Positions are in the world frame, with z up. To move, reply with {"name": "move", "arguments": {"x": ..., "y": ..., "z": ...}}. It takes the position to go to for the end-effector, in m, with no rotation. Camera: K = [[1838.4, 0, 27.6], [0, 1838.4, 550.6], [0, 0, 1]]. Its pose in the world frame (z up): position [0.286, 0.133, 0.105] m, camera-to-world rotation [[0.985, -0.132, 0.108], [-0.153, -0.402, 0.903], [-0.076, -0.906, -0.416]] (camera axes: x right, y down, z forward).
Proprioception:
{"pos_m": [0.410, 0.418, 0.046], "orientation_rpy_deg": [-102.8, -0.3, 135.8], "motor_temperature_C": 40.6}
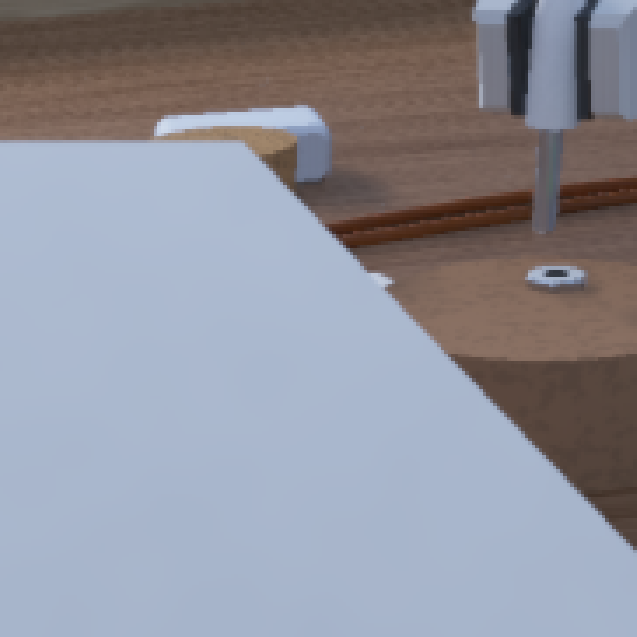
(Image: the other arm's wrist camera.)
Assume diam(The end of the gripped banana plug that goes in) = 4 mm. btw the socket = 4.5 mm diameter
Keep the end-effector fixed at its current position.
{"name": "move", "arguments": {"x": 0.410, "y": 0.418, "z": 0.046}}
